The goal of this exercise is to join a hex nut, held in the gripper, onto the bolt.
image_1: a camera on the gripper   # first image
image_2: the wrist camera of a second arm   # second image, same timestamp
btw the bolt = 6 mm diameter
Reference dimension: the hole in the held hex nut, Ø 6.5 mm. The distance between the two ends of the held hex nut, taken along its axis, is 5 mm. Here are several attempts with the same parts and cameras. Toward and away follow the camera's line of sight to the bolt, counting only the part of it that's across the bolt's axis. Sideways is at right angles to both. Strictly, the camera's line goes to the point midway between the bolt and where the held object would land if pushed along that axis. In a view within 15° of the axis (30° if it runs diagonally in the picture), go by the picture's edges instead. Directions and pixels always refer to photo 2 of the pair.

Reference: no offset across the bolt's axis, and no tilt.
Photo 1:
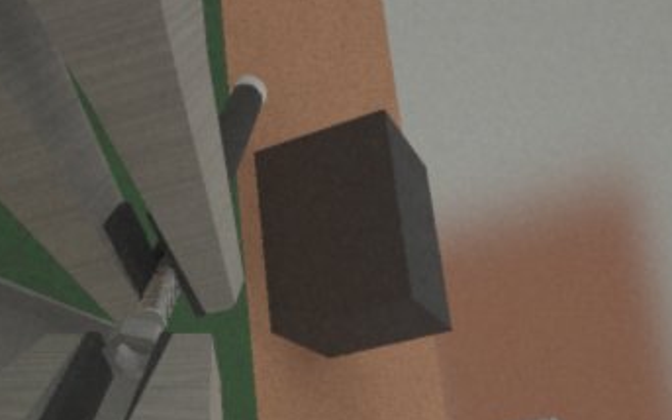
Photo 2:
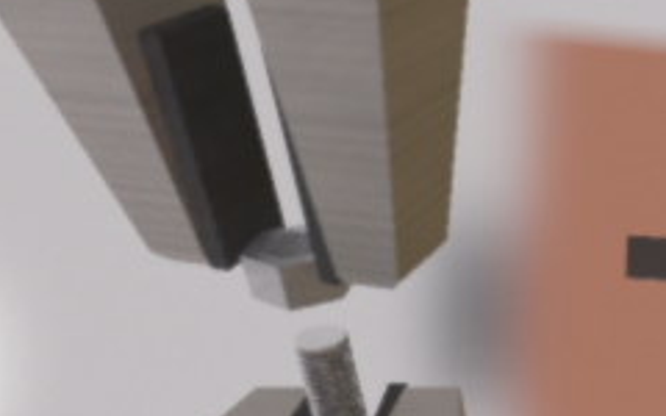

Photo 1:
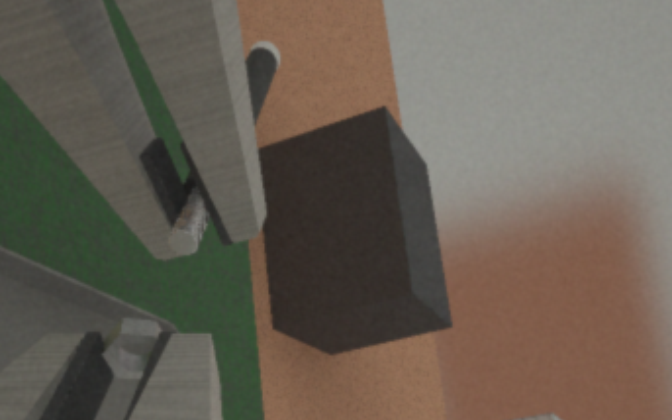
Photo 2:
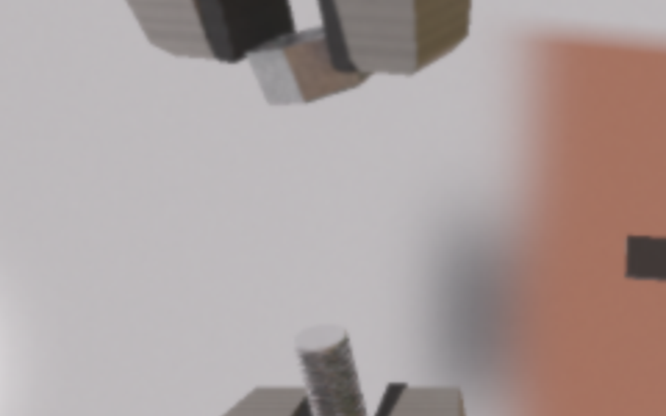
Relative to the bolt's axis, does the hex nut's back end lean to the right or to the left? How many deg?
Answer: Left, 10°
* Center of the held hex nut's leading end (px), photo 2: (324, 89)

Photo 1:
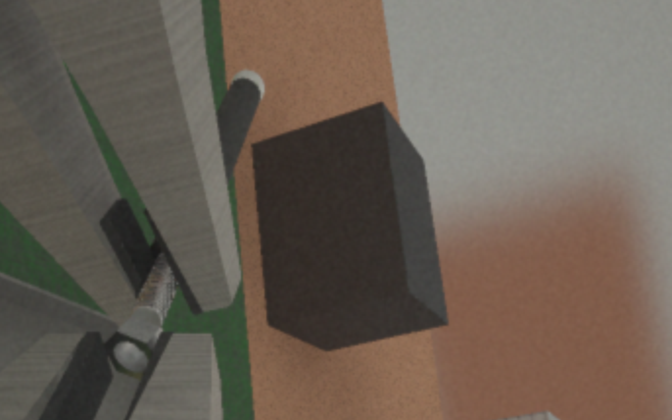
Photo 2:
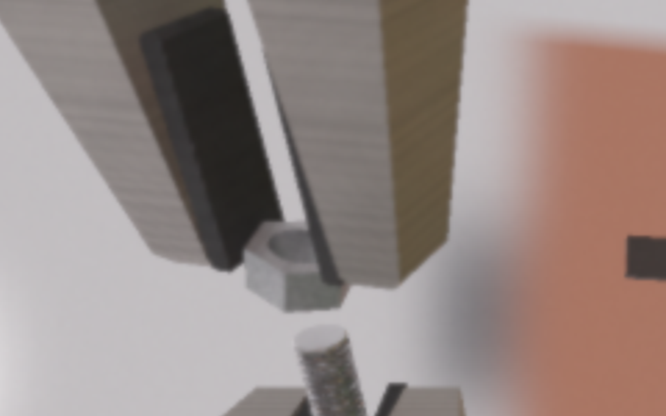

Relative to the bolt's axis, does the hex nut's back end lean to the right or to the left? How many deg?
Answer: Right, 12°
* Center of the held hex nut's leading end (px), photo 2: (301, 286)

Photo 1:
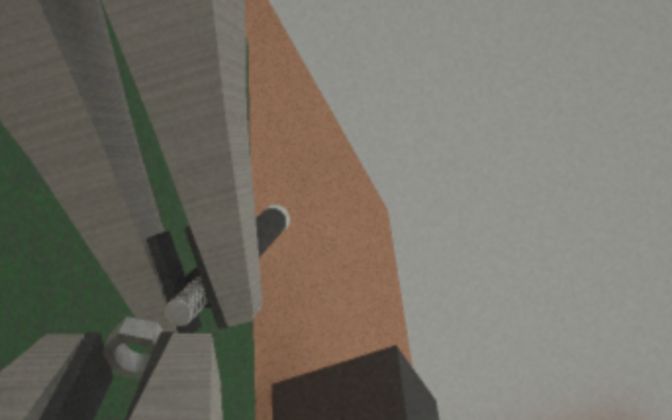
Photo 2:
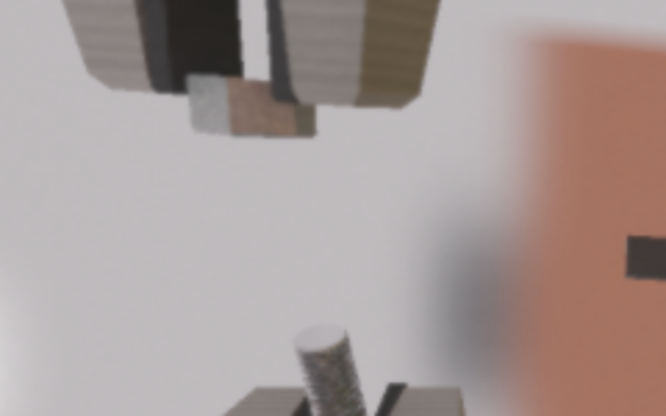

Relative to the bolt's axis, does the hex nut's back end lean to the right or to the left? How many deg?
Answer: Right, 11°
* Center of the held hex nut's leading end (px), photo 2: (256, 135)
